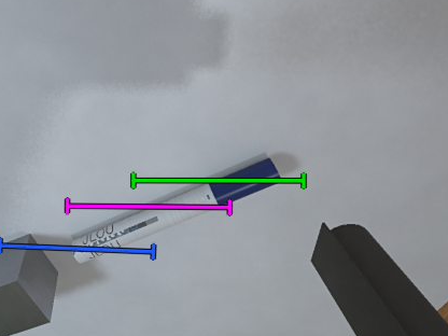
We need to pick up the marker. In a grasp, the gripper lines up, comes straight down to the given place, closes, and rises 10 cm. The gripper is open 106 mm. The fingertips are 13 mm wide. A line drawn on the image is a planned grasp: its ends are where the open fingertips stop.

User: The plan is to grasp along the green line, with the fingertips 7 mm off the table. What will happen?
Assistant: It's held firmly, and lifts cleanly.
